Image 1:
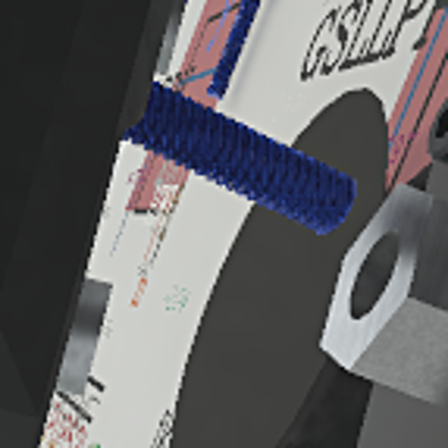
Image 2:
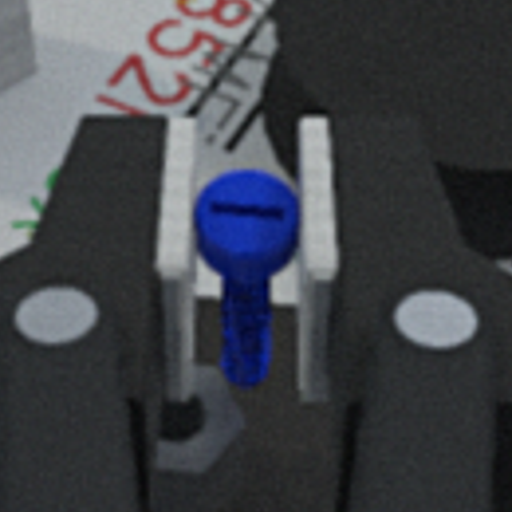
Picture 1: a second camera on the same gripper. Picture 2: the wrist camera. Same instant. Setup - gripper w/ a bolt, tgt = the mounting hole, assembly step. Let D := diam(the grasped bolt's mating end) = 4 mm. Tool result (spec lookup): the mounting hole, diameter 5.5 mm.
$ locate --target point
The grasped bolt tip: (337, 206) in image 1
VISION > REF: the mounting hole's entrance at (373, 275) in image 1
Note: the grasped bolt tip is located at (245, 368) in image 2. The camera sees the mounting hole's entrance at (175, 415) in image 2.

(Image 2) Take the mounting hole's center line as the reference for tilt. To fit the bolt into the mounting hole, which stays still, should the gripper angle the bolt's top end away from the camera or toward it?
Angle the top end 8 degrees away from the camera.
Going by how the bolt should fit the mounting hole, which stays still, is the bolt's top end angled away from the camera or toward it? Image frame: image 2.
The top end is angled 8 degrees toward the camera.
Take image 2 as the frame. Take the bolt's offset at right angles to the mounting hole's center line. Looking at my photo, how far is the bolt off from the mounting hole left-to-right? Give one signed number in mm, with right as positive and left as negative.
+6.0 mm
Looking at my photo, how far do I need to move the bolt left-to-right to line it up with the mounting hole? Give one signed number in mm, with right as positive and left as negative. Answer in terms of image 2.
-6.0 mm
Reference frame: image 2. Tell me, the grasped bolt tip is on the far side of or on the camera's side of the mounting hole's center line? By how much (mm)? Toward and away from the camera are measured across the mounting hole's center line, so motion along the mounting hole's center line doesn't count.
far side, 3.7 mm
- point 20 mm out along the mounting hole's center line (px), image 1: (59, 152)
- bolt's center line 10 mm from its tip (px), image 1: (201, 140)
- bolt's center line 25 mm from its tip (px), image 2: (247, 217)
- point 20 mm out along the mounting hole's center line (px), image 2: (171, 272)
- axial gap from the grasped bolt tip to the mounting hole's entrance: 1.7 mm
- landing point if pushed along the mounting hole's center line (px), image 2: (245, 379)
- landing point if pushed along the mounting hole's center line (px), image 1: (361, 216)
